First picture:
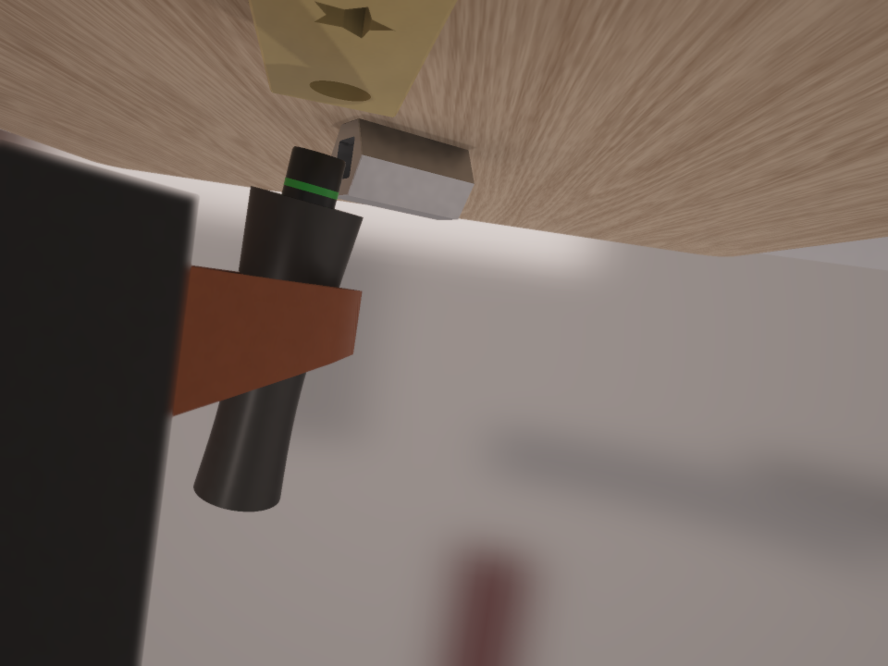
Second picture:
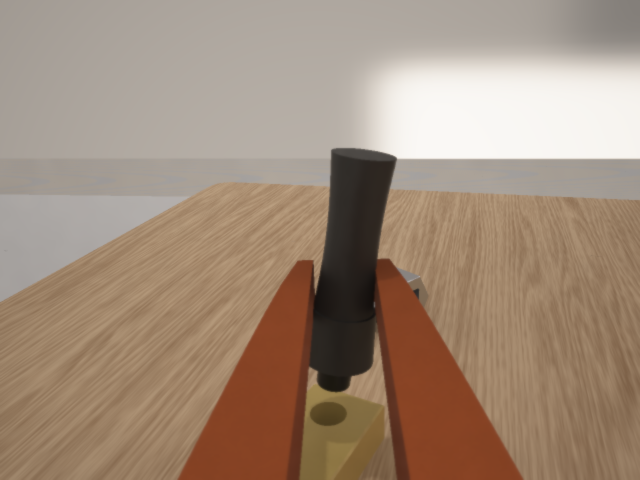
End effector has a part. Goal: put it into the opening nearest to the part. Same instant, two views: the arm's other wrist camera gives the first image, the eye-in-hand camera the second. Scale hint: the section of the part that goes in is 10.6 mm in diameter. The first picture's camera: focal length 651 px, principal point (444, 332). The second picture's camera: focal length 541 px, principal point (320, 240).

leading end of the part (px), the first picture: (319, 154)
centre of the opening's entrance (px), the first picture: (340, 91)
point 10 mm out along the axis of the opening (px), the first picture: (333, 142)
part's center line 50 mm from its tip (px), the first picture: (261, 393)
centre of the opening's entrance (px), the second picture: (328, 413)
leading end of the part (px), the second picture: (333, 382)
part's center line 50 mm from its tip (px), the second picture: (353, 230)
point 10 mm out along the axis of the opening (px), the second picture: (327, 387)
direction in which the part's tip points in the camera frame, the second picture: [-0.11, 0.94, 0.32]
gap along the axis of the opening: 12.7 mm
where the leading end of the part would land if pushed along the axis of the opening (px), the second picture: (334, 415)
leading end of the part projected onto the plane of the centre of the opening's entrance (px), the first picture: (328, 88)
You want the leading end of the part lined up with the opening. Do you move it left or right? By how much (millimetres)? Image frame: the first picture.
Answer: right, 2.3 mm
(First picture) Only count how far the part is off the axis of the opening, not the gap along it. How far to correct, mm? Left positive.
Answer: -2.3 mm
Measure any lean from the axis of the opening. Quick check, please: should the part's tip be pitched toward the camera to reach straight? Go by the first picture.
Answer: No
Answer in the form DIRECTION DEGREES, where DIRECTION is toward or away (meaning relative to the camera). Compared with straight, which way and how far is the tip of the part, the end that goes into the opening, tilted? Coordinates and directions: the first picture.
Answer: toward 6
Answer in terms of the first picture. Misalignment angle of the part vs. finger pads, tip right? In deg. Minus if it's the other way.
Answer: 8
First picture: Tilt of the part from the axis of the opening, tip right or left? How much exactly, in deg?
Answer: right, 6 degrees
